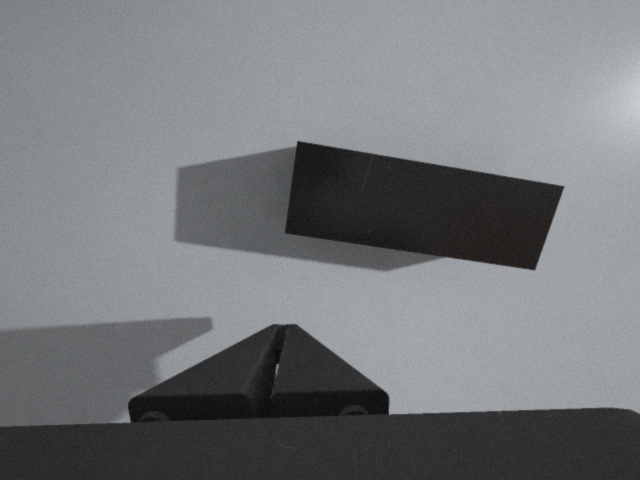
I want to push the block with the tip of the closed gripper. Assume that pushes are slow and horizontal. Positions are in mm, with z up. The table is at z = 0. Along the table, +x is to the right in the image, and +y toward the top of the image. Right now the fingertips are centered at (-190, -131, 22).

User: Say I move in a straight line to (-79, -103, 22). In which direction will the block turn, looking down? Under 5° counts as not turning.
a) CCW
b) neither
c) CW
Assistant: b
